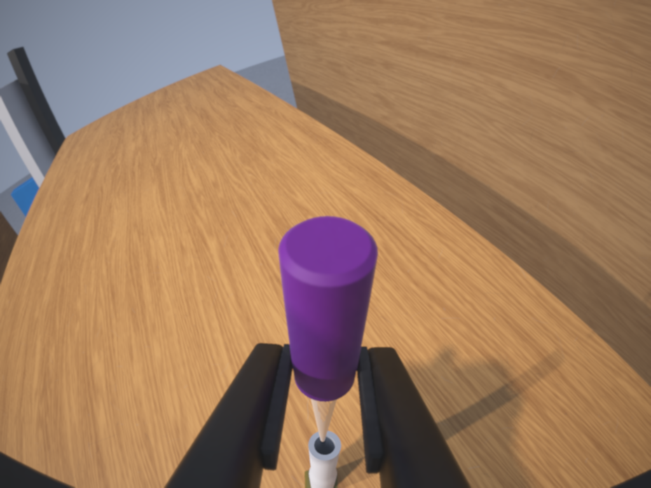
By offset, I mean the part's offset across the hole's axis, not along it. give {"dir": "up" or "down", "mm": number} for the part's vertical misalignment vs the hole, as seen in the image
{"dir": "down", "mm": 2.8}
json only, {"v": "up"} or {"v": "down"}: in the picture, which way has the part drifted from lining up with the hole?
{"v": "down"}
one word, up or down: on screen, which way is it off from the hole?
down
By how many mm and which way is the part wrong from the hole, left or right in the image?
1.0 mm left
